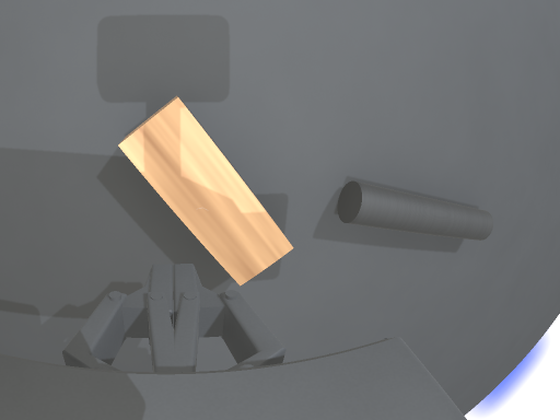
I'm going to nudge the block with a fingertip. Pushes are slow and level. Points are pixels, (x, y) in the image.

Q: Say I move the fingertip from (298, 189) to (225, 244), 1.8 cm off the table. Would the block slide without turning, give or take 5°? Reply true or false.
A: false
